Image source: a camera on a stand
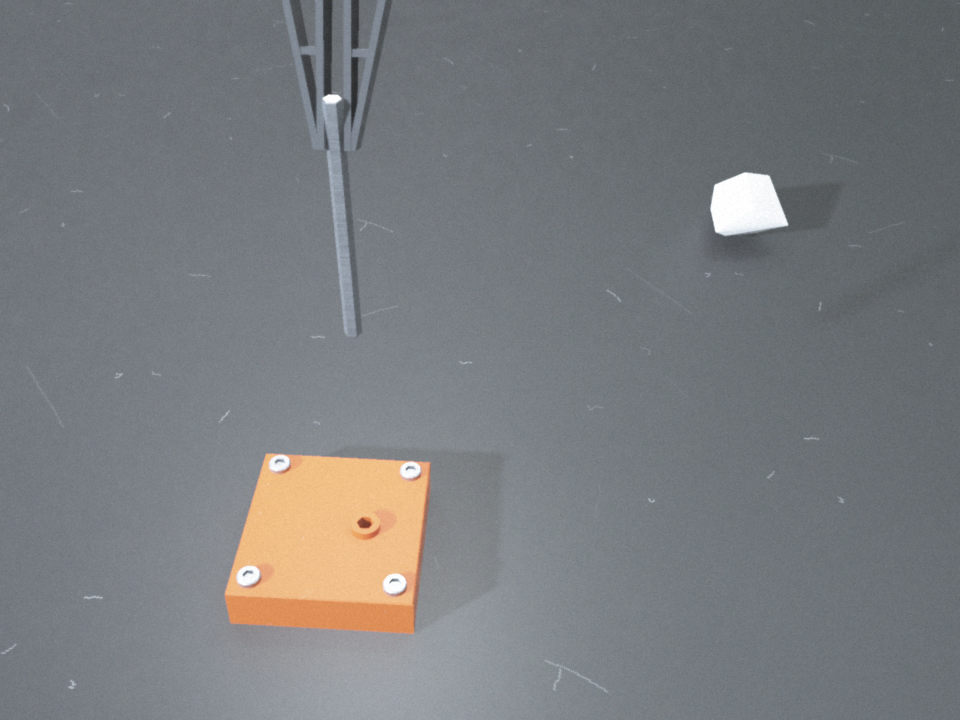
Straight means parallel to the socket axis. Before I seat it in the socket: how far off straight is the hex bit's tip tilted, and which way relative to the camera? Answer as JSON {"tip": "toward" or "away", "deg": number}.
{"tip": "toward", "deg": 2}
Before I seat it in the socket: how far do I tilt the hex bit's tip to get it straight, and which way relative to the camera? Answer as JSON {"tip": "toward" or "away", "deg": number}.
{"tip": "away", "deg": 2}
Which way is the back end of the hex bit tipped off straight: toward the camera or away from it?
The back end is tipped away from the camera.
